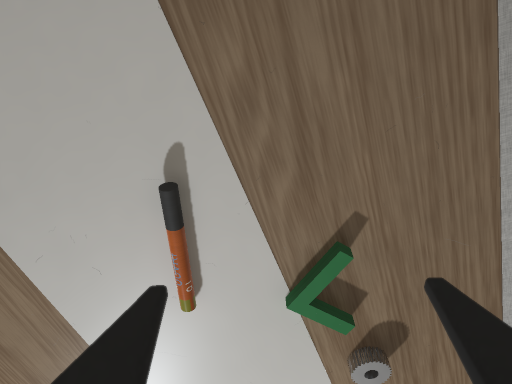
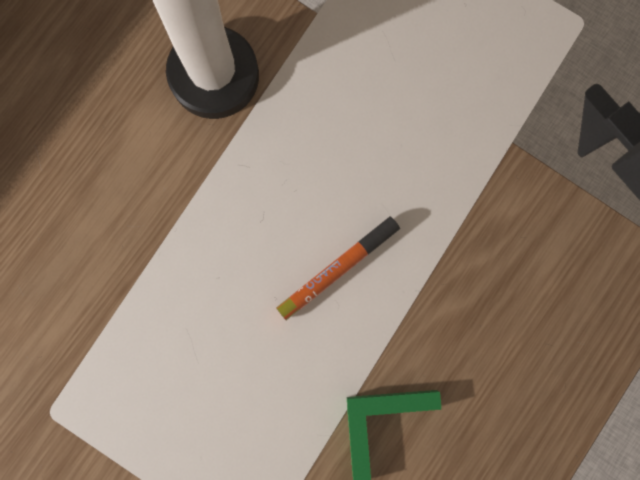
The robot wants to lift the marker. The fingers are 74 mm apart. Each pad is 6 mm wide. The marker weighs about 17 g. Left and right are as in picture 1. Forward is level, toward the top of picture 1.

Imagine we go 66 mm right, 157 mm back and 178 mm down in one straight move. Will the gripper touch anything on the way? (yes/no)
no
